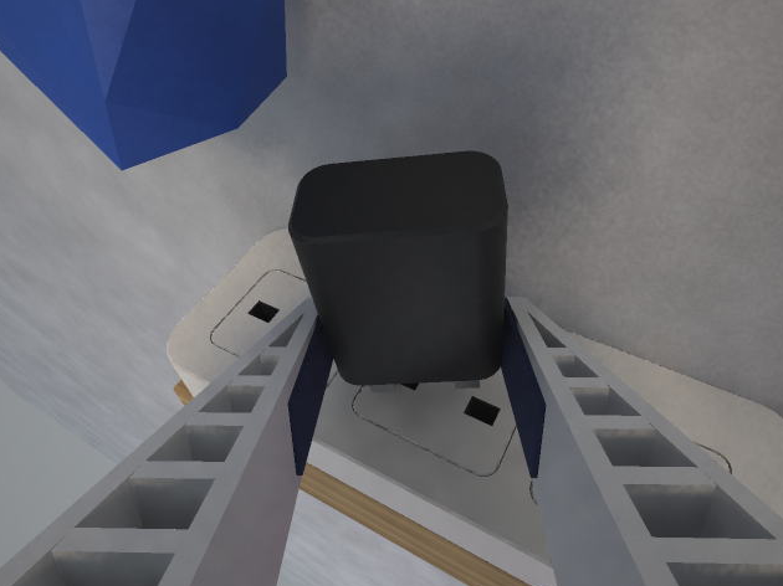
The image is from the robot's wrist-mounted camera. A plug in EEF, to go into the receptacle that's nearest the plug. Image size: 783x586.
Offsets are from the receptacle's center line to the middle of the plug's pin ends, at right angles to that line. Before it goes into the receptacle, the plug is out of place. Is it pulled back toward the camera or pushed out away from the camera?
Pushed out

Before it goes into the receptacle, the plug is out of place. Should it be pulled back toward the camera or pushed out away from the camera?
Pulled back

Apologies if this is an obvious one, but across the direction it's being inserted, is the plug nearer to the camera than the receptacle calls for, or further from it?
further

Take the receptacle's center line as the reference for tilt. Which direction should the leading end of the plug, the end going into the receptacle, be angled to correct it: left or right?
left

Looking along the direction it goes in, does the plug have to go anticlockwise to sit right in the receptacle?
No

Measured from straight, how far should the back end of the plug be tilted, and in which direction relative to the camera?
2°, toward the camera

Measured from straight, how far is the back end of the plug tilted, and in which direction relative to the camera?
2°, away from the camera

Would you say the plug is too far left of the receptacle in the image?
Yes

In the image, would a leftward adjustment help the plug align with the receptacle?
No

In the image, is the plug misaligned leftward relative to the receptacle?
Yes
